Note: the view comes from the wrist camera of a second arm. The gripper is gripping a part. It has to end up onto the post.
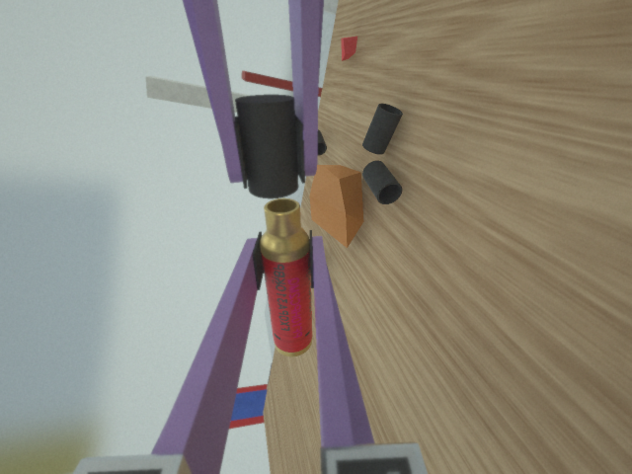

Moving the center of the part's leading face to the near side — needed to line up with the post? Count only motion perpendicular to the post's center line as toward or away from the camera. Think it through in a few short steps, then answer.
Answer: Leading end at [273, 188], post at [281, 205]
Gap along the axis ≈ 9.0 mm
Pushed straight on, it lands at [275, 208]
Its miss has a component of 2.6 px to the near side
Scale that way ≈ 1.11 px/mm
Offset = 2.6 / 1.11 = 2.3 mm
Answer: No
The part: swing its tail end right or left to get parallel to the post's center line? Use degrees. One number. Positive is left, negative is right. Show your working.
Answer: Leading end at [273, 188]
30 mm back along its center line: [265, 104]
If it were straight, that would be at [265, 104]
The difference has a component of 0.0 px right
At about 3.04 px/mm, that's 0.0 / 3.04 = 0.0 mm
Its tail end leans asin(0.0 / 30) = 0° that way
Answer: 0
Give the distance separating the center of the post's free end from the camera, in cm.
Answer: 12.0 cm
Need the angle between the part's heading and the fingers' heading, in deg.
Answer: 0°
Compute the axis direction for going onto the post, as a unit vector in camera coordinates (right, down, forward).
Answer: [0.01, 0.83, 0.55]
